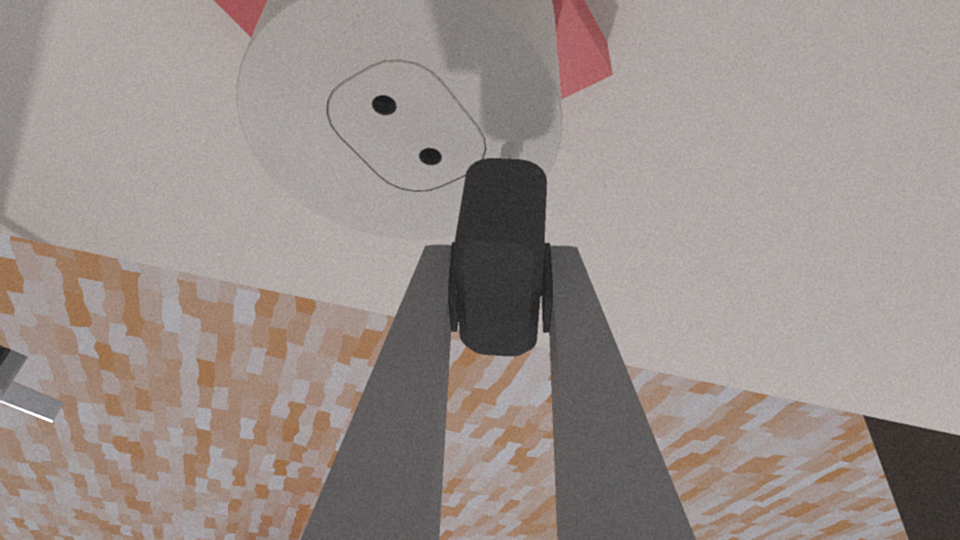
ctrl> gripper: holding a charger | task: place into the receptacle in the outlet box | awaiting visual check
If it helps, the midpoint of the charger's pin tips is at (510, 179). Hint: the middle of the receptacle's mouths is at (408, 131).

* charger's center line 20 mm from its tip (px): (504, 237)
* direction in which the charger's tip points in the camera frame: [0.09, -0.74, 0.66]
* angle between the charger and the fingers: 5°
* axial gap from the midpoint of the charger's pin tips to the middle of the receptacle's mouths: 11.6 mm
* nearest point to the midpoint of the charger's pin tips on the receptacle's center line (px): (403, 163)
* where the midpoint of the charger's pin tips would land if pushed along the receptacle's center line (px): (509, 147)

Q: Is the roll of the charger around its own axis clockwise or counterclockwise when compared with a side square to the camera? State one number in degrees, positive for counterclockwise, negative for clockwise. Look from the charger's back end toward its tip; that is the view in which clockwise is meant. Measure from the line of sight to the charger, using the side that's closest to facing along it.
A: 3

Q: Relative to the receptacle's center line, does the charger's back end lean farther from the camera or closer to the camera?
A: closer

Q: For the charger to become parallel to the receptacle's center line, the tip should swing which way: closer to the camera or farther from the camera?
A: closer

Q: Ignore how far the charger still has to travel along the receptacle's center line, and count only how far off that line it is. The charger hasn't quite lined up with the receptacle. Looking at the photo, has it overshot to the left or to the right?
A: It has overshot to the right.

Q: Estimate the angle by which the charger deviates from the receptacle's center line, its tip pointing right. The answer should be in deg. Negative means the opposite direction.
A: 4

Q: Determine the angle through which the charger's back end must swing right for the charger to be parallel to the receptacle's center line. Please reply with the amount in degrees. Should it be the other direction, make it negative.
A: 4

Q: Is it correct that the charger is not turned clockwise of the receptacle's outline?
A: No

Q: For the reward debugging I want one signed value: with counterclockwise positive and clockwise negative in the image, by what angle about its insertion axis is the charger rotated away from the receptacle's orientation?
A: -32°

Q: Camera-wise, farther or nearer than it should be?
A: Farther

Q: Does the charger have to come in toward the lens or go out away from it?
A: in
